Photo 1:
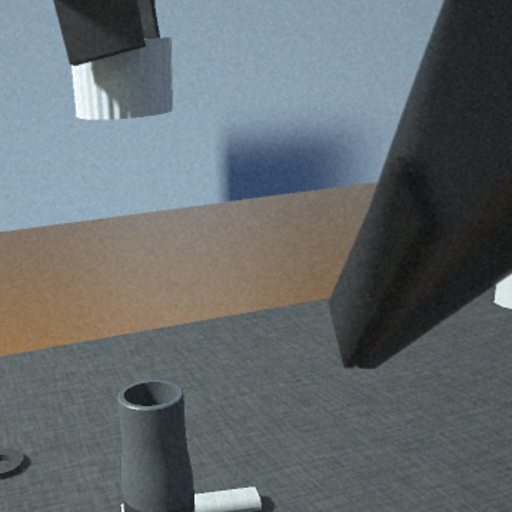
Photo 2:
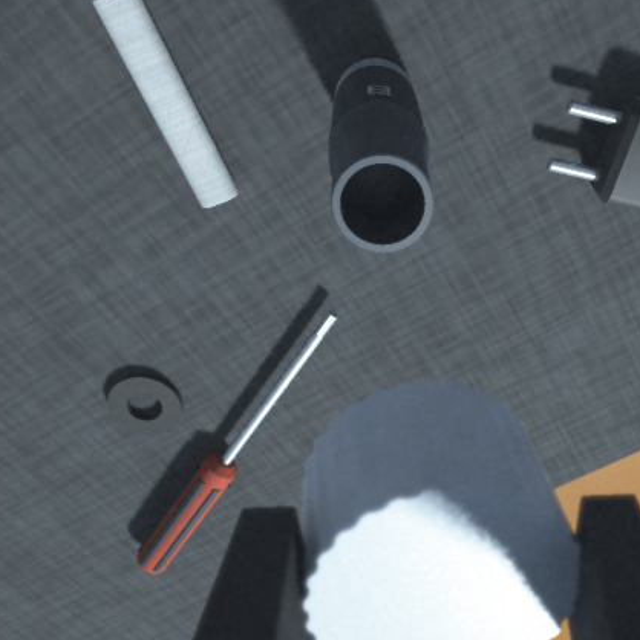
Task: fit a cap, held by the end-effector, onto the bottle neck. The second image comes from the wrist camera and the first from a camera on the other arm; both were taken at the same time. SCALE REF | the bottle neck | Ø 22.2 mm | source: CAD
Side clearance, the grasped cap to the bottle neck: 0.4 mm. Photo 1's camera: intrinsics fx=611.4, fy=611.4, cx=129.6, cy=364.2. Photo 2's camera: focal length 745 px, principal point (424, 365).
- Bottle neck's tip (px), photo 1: (150, 393)
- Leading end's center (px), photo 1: (124, 113)
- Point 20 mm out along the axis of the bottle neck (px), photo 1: (146, 337)
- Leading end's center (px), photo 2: (420, 479)
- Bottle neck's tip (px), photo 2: (382, 205)
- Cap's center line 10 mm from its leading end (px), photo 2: (434, 540)
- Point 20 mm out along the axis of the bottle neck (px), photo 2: (385, 242)
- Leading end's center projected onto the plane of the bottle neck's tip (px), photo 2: (392, 207)
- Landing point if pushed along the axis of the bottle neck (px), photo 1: (147, 396)

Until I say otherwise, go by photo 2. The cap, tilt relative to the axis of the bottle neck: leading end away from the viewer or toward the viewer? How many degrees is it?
2° away

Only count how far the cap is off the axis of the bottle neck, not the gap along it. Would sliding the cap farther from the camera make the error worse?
Yes

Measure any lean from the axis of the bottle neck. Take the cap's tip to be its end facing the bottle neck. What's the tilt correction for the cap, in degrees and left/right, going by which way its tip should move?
4° right

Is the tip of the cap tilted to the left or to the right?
The tip is tilted to the left.

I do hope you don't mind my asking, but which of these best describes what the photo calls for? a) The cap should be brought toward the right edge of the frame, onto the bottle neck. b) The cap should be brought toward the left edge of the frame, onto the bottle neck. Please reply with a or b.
b

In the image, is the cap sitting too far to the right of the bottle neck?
Yes
